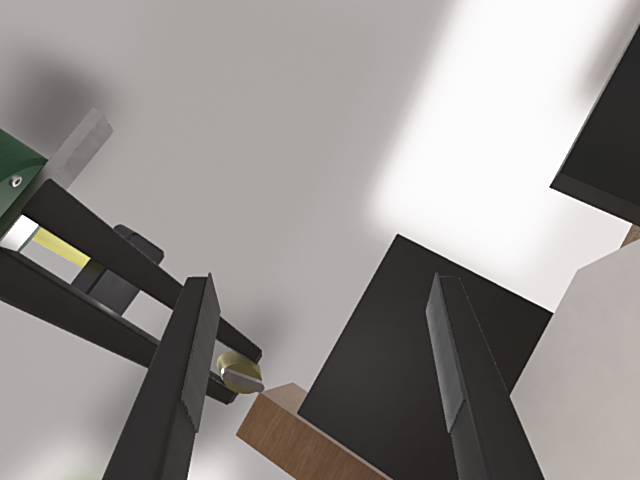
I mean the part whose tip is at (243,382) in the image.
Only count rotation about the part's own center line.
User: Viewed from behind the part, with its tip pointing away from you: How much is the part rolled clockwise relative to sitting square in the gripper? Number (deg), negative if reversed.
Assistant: +12

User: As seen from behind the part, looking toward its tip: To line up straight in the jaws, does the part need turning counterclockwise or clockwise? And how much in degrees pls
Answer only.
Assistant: 12° counterclockwise

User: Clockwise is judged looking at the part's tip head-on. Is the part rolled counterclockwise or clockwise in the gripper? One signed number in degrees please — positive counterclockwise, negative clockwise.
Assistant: +12

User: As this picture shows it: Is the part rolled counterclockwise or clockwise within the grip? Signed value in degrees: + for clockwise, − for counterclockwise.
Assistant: -12
